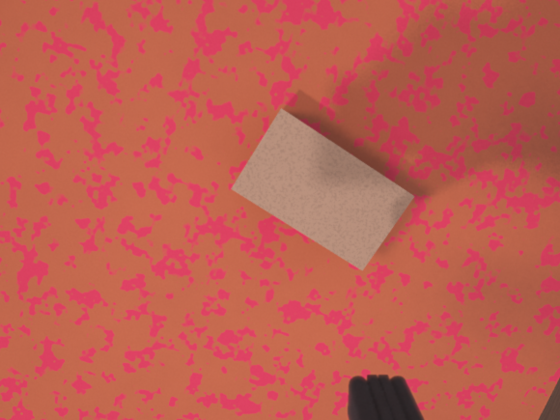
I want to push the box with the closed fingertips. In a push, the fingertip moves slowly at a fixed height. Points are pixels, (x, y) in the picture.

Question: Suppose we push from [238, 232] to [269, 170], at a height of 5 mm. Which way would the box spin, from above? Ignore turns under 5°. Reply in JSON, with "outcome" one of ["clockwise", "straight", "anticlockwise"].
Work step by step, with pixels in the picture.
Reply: In the picture, it goes mostly up.
The center of mass is at [319, 187].
The push's line passes left of the center of mass.
Pushing up, left of the center of mass, turns it clockwise.
Answer: {"outcome": "clockwise"}
